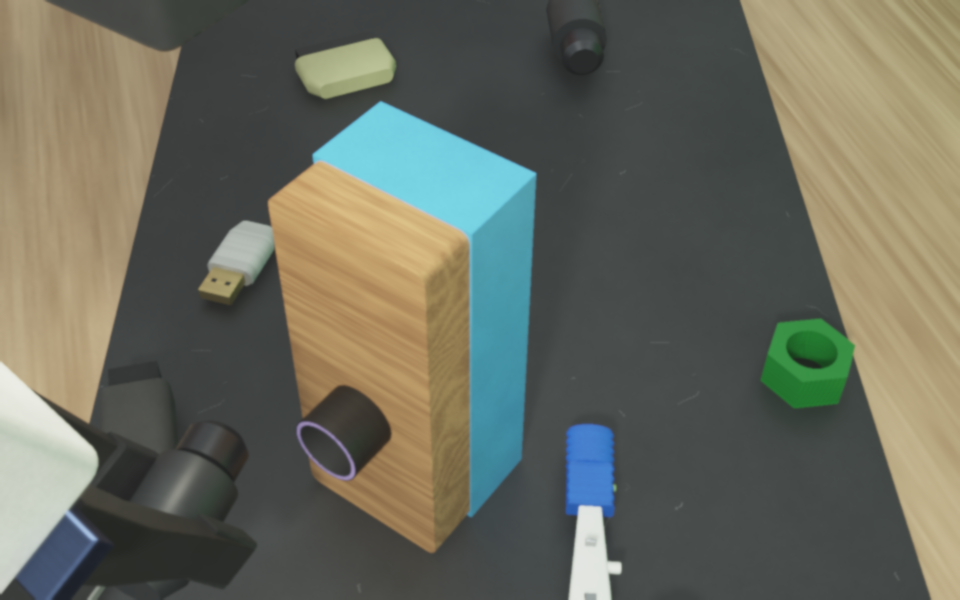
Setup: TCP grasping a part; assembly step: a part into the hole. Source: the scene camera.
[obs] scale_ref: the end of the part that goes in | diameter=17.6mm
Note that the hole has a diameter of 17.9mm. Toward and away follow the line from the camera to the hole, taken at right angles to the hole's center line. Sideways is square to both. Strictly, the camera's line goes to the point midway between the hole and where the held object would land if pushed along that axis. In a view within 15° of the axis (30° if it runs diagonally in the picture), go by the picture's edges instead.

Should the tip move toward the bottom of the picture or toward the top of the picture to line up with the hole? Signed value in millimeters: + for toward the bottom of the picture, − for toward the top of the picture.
21.9

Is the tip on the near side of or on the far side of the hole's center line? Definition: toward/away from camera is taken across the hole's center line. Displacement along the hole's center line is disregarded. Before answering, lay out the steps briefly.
Tip at (223, 435), hole at (325, 451)
Gap along the axis ≈ 11.7 mm
Pushed straight in, it lands at (253, 407)
Its miss has a component of 21.1 px to the far side
Scale that way ≈ 1.52 px/mm
Offset = 21.1 / 1.52 = 13.9 mm
Final answer: far side

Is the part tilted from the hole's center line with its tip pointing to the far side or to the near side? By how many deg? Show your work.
If it were straight, the part would be seen about 69° from end-on
It's seen about 64° from end-on
Its tail end leans 69 - 64 = 5° to the near side, so its tip points to the far side
Final answer: far side, 5°

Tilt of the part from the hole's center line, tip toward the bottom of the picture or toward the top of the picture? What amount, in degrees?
up, 15°

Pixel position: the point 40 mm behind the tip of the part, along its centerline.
(147, 561)

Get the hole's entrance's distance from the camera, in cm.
32.5 cm

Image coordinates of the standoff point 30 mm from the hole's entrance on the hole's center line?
(247, 529)

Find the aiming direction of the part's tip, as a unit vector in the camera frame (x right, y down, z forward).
[0.34, -0.72, 0.61]

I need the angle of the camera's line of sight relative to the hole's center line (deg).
66°
